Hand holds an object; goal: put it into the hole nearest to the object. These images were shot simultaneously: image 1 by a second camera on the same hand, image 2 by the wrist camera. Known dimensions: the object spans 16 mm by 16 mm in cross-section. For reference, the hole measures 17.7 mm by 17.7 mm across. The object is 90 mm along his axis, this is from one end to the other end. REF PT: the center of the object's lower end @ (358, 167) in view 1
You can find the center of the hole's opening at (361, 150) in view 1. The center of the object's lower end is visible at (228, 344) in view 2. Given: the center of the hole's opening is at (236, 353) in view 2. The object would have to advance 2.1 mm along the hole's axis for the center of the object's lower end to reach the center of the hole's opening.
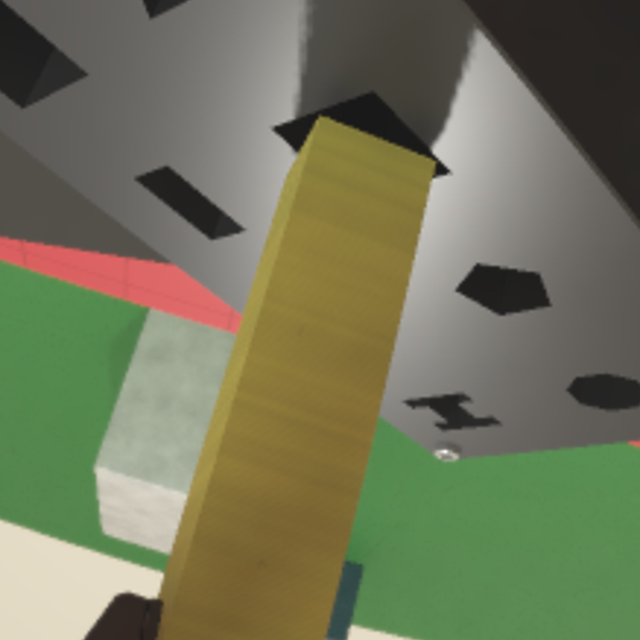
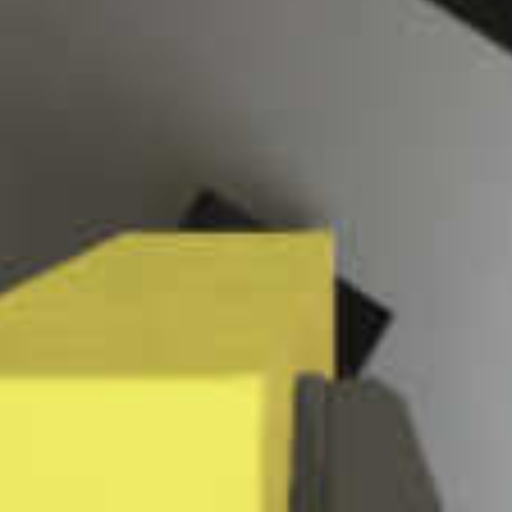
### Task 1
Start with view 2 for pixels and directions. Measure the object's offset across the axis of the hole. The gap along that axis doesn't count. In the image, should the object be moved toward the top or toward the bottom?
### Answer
Bottom
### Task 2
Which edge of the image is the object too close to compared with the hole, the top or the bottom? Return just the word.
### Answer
top
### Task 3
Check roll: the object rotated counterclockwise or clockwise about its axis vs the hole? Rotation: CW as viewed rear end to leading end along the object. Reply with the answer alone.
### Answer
Counterclockwise
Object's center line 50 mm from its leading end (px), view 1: (260, 530)
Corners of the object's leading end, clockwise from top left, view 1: (320, 114), (436, 159), (392, 215), (286, 174)
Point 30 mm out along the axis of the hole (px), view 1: (307, 348)
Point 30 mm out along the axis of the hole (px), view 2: (203, 423)
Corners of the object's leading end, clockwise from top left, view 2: (126, 233), (334, 231), (334, 459), (120, 460)
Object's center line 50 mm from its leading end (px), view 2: (157, 446)
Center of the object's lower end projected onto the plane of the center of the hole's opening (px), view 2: (230, 340)
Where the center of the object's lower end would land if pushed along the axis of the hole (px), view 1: (362, 155)
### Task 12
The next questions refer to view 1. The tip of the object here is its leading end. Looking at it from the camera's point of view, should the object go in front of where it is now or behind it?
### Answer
front
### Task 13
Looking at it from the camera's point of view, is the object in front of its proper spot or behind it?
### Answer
behind
